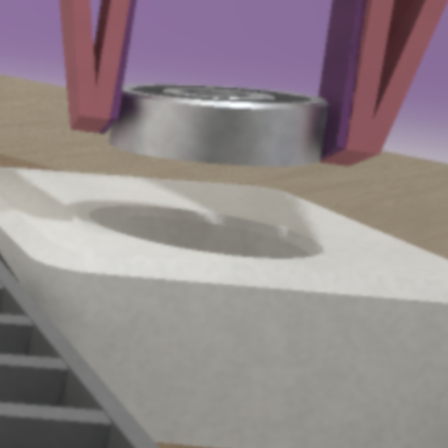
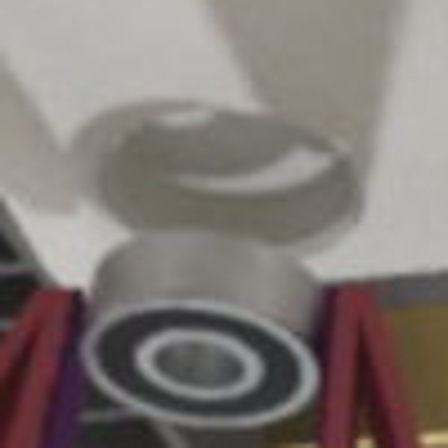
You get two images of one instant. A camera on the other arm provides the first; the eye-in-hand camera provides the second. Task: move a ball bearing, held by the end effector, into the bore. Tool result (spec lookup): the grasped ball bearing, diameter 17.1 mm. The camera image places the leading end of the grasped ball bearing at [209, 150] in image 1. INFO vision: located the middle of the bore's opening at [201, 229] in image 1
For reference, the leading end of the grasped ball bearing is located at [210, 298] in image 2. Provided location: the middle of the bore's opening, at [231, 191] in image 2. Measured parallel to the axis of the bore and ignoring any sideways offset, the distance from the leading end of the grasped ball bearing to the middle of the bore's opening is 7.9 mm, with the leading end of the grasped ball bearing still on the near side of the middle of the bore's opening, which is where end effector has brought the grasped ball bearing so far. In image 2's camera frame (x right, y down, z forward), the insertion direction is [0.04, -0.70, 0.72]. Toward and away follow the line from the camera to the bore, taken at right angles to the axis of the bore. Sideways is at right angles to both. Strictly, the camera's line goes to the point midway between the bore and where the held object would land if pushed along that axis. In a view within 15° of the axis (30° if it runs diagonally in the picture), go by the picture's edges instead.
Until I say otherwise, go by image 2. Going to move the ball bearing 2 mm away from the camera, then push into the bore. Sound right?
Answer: Not yet. That move goes the wrong way. Swing the ball bearing's rear end 2.3 deg right, pivoting on its leading end. Move the ball bearing 2 mm towards the camera. Then push it straight in.
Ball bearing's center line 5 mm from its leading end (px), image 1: [216, 96]
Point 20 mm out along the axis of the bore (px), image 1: [238, 19]
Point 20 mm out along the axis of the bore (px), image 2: [198, 443]
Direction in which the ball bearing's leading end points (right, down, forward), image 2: [0.08, -0.69, 0.72]
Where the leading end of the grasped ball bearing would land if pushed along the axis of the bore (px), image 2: [223, 204]
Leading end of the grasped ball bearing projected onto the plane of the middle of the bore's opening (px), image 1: [195, 232]
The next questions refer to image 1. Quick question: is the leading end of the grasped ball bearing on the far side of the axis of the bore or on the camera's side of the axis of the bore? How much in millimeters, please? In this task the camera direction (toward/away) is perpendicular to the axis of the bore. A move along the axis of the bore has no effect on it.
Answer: Camera's side, 2 mm
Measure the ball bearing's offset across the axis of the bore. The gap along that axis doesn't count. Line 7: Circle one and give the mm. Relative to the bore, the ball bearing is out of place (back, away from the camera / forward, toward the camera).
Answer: Forward, toward the camera, 2 mm
